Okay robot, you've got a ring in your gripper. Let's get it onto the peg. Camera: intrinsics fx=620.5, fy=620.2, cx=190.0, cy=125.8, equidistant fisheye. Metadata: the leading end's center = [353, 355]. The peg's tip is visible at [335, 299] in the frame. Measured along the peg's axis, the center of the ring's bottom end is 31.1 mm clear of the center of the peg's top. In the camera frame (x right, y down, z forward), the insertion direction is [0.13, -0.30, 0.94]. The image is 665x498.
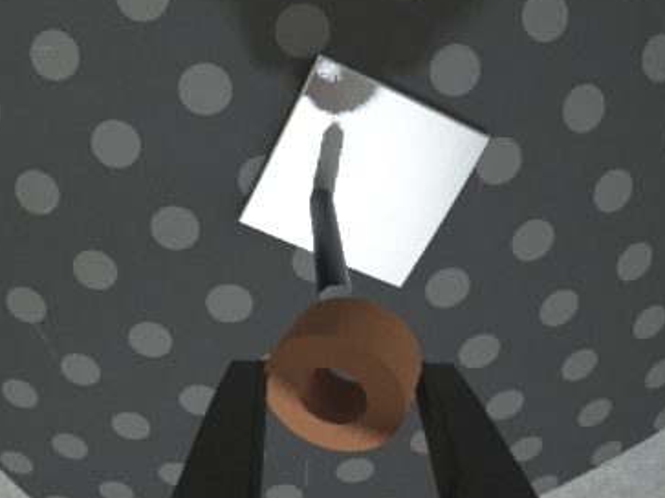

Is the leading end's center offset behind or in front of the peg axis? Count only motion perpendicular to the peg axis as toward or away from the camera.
in front

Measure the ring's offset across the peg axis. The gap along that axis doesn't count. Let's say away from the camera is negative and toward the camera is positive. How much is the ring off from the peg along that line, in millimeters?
+7 mm

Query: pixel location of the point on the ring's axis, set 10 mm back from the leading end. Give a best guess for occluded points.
[338, 385]

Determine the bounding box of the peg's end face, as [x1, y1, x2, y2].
[318, 285, 352, 313]

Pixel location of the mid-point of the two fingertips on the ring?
[342, 372]

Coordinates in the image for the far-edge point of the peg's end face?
[337, 313]

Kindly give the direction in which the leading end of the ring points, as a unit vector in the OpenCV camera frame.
[0.50, -0.28, 0.82]

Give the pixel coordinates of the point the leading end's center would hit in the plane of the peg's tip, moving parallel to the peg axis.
[341, 276]

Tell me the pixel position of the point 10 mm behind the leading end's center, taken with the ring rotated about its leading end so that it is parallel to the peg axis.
[358, 387]

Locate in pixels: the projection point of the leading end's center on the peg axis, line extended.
[345, 380]

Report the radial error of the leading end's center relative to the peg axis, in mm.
7 mm
